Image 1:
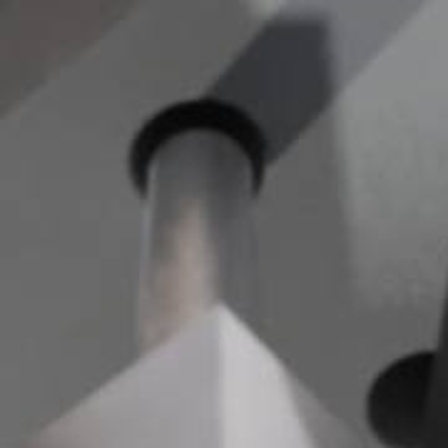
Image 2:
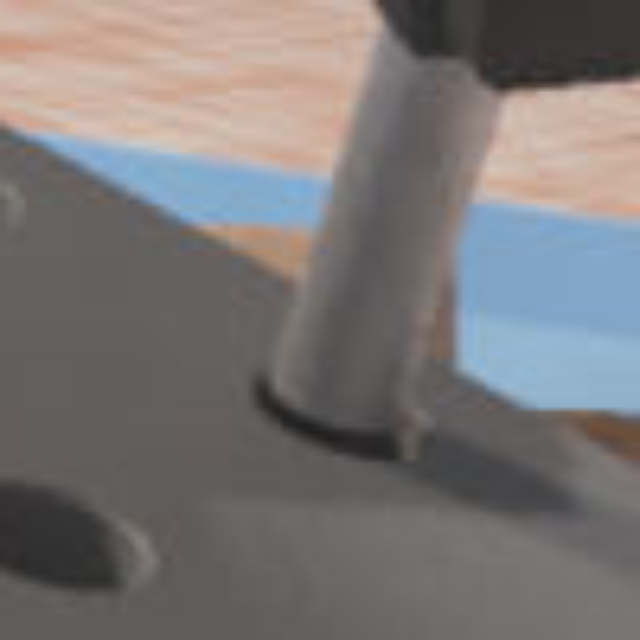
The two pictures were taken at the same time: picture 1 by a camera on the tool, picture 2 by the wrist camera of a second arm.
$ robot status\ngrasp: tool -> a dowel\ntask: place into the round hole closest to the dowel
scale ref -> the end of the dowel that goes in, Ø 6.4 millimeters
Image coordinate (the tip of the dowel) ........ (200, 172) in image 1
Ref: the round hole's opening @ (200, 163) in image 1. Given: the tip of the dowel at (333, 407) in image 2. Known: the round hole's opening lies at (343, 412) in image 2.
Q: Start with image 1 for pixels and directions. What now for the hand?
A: It's lined up and straight, so push it straight in.
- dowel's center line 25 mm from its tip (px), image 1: (199, 420)
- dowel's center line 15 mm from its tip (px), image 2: (425, 116)
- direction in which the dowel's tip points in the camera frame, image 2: [-0.32, 0.82, 0.47]
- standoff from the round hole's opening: 0 mm
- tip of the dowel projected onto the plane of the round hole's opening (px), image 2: (332, 410)
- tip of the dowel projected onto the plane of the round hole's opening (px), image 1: (200, 171)

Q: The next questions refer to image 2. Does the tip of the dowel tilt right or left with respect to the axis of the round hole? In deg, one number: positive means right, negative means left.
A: 0

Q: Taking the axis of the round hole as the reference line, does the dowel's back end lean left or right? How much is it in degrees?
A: 0°
